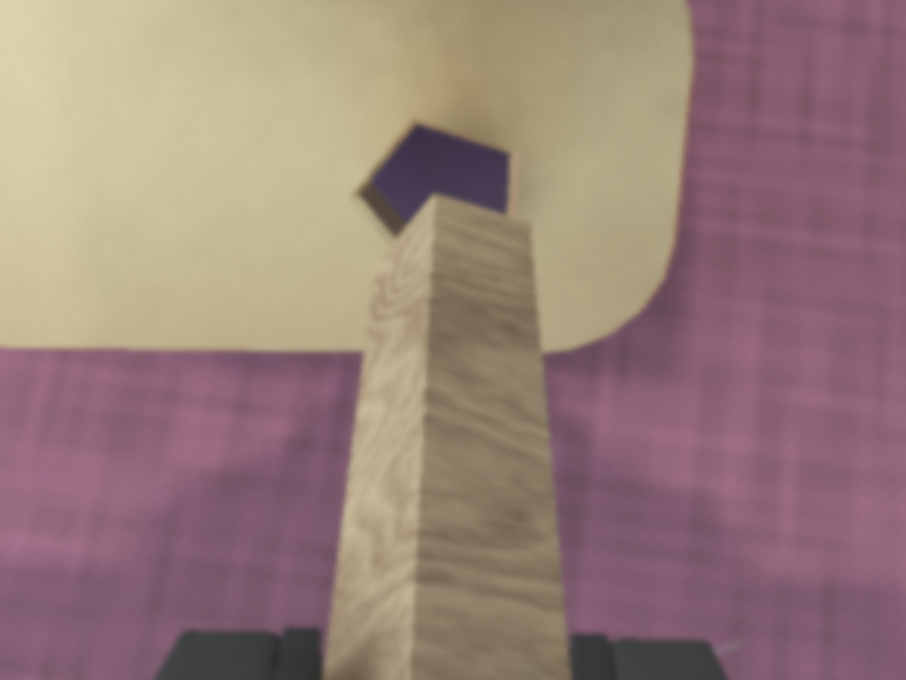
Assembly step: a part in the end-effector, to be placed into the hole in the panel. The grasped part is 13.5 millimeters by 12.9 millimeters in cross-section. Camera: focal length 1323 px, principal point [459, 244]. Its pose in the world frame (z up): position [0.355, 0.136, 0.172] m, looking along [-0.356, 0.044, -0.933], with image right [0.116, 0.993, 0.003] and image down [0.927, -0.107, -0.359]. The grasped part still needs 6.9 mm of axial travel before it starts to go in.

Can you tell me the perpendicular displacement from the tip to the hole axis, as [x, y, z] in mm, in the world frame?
[-1.7, -1.5, 1.8]

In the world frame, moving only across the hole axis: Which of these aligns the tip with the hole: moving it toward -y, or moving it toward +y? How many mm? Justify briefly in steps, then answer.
Move to the right ≈ -1.7 mm, along [0.14, 0.99, -0.01]
Move away from the viewer ≈ -2.3 mm, along [0.62, -0.10, -0.78]
y: -1.7 × 0.99 + -2.3 × -0.1 = -1.5 mm
So: 1.5 mm -y

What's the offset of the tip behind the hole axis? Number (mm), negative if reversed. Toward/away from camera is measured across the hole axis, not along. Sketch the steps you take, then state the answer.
Tip at [460, 262], hole at [441, 199]
Gap along the axis ≈ 6.9 mm
Pushed straight in, it lands at [460, 223]
Its miss has a component of 23.2 px away from the viewer
Scale that way ≈ 9.9 px/mm
Offset = 23.2 / 9.9 = 2.3 mm
So: +2.3

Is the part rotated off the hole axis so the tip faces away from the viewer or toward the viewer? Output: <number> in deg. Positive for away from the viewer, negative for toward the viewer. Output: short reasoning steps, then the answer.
If it were straight, the part would be seen about 31° from end-on
It's seen about 29° from end-on
Its tail end leans 31 - 29 = 2° toward the viewer, so its tip points away from the viewer
So: +2

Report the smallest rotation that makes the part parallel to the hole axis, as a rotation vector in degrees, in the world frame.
[0, 1, 0]

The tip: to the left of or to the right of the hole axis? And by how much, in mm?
1.7 mm right

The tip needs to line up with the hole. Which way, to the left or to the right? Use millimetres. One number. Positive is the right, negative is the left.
-1.7

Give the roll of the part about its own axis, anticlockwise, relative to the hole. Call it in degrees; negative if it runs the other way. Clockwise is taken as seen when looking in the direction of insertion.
-1

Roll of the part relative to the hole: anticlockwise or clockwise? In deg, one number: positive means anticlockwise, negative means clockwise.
-1

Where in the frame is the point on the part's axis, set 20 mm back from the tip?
[458, 398]

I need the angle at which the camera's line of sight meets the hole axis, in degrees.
28

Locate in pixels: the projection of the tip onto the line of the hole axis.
[440, 237]
